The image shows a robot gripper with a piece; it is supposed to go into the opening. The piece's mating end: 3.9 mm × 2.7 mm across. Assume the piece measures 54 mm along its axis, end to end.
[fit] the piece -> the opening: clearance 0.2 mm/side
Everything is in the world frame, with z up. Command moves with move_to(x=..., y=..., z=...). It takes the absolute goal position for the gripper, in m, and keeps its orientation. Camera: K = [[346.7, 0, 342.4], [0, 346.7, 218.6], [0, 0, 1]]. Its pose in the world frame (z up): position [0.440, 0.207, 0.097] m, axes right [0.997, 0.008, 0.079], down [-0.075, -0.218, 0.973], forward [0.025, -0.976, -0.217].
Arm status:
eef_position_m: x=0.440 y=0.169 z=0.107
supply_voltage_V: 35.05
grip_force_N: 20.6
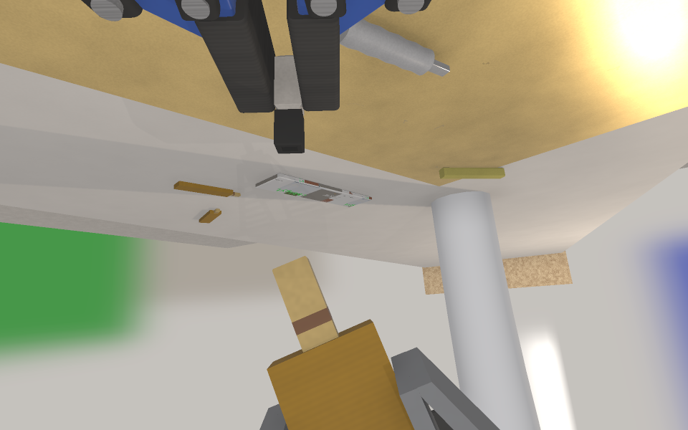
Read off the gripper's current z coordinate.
0.107 m

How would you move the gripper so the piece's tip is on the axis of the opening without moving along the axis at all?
move_to(x=0.433, y=0.121, z=0.107)
